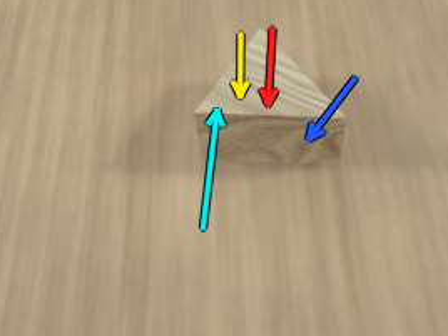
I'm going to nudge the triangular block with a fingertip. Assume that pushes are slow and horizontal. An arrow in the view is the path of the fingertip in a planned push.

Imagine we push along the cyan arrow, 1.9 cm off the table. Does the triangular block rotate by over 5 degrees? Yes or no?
Yes
